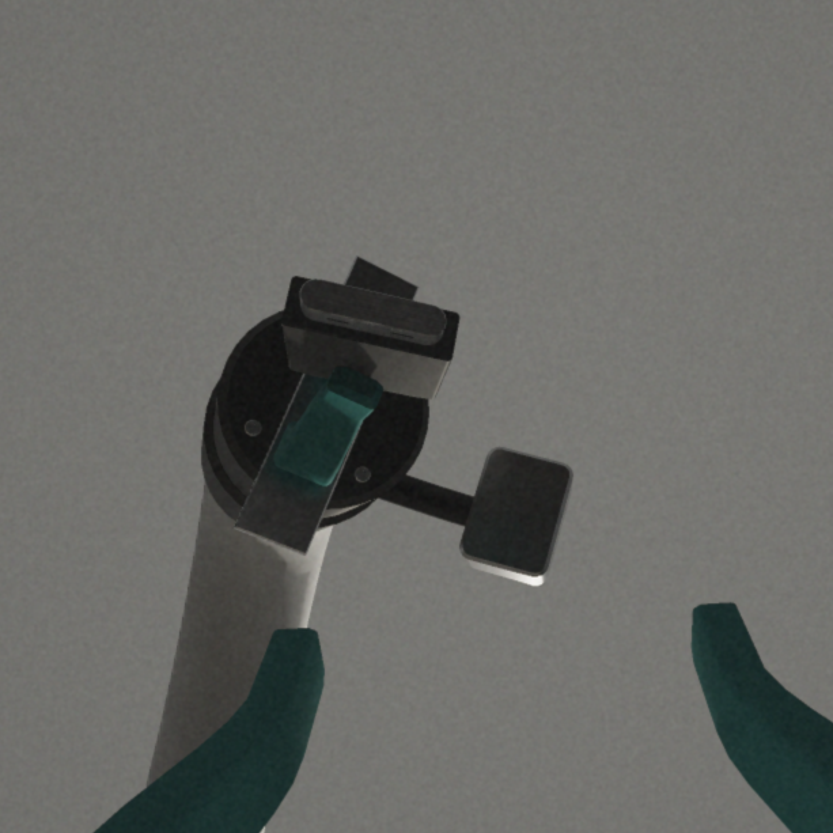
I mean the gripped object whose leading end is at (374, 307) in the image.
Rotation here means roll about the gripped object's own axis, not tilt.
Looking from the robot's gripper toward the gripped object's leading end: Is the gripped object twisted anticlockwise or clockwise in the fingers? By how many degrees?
Clockwise, 11°
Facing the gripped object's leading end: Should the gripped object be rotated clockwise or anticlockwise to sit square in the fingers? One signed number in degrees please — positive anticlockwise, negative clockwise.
-11
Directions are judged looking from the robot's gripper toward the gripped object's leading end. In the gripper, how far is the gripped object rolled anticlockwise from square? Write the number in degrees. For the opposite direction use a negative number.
-11
